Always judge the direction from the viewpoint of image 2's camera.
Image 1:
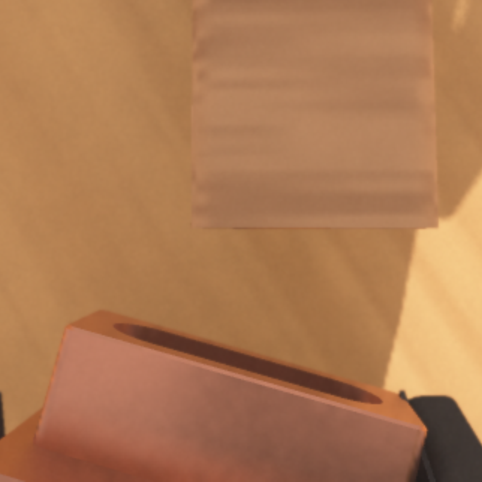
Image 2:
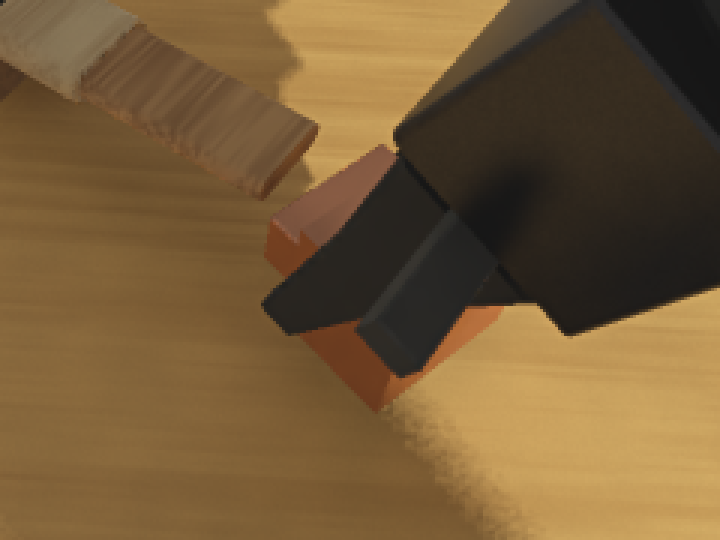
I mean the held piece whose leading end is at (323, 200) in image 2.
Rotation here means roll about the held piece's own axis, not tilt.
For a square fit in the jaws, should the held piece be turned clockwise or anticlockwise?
Clockwise

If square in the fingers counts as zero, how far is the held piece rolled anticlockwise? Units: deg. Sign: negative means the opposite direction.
+5
